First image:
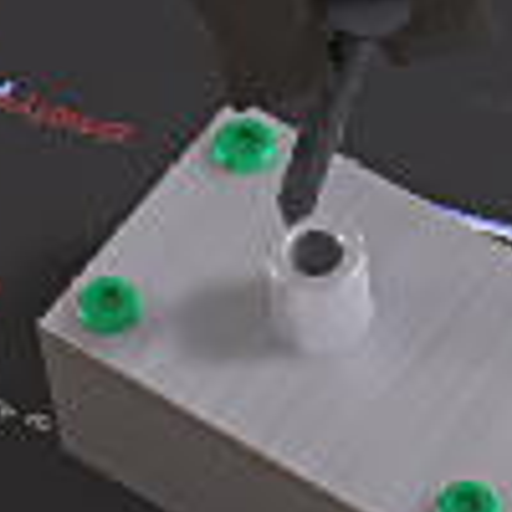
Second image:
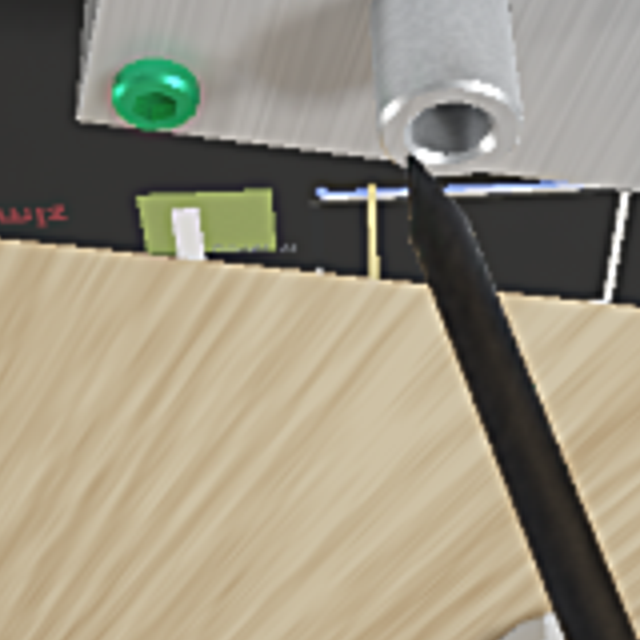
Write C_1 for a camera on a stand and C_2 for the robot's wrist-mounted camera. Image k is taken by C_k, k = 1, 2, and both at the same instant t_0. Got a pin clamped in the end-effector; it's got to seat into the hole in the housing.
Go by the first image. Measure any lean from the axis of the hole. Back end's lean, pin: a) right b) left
a
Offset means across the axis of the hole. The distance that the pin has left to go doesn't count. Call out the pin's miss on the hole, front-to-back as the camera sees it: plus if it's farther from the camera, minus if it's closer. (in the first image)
+1.9 mm
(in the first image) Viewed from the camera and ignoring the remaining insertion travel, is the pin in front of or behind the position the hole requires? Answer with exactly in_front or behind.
behind
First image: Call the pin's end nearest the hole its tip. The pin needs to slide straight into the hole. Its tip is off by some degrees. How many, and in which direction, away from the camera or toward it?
11 degrees, away from the camera.
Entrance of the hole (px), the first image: [314, 250]
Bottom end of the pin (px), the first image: [288, 225]
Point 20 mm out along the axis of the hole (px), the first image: [302, 141]
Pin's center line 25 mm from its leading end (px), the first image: [322, 124]
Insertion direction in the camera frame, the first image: [0.05, 0.57, 0.82]
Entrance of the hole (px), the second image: [450, 133]
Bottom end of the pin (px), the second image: [410, 156]
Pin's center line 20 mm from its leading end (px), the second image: [507, 401]
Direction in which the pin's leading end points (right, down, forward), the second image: [-0.32, -0.80, 0.50]
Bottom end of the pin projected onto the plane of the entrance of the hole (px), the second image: [408, 130]
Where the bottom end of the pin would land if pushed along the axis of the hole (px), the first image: [289, 238]
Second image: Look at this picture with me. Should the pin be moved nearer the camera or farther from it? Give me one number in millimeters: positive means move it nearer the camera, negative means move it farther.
-0.8 mm
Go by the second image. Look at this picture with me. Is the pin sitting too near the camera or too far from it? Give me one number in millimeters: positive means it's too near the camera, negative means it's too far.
+0.8 mm
